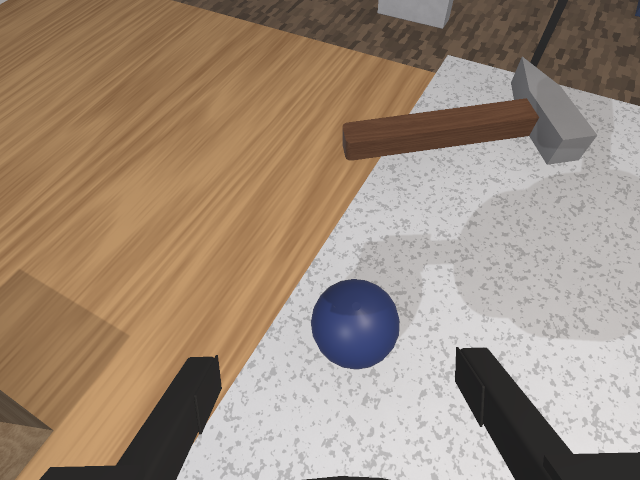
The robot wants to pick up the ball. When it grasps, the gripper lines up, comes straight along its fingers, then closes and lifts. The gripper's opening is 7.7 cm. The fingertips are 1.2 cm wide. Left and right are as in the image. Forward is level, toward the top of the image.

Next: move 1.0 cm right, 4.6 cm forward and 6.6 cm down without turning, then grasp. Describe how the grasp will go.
It's held firmly, and lifts cleanly.

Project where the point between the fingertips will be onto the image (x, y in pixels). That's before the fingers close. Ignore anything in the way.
(354, 308)

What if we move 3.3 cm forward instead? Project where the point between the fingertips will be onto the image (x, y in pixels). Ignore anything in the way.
(334, 277)

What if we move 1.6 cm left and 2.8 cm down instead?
(297, 385)
